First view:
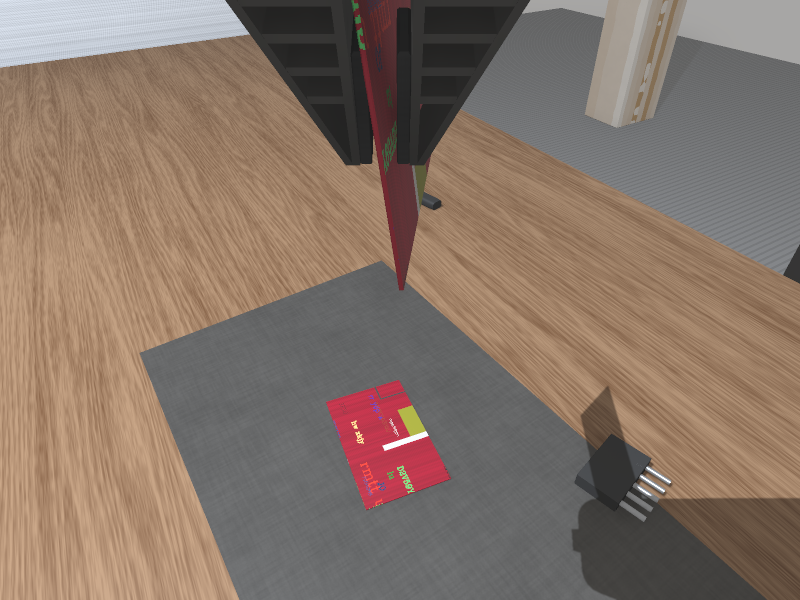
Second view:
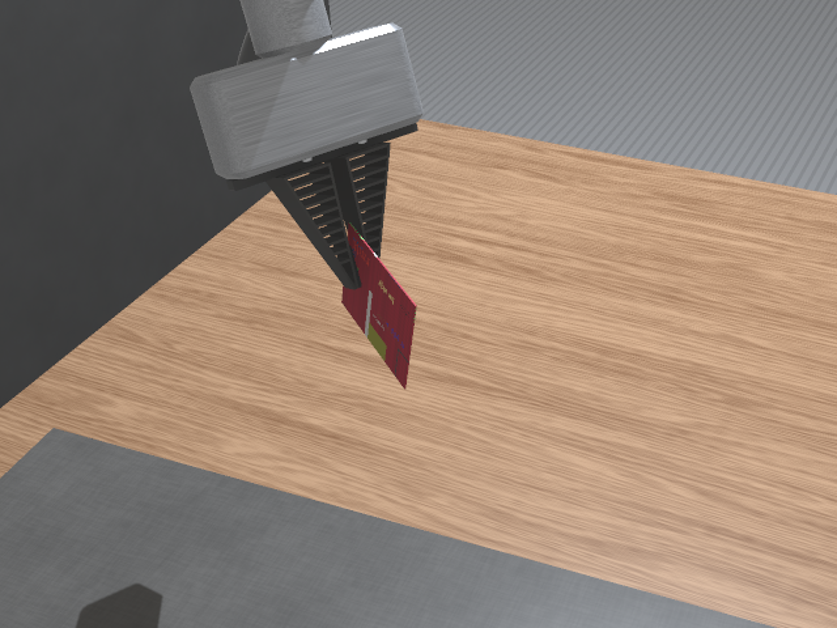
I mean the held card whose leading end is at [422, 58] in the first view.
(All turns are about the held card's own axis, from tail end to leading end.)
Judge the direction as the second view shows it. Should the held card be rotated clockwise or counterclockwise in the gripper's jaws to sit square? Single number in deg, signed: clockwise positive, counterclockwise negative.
-8
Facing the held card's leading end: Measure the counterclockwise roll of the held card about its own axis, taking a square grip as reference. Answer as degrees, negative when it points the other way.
-8
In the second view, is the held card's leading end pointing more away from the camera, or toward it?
Toward
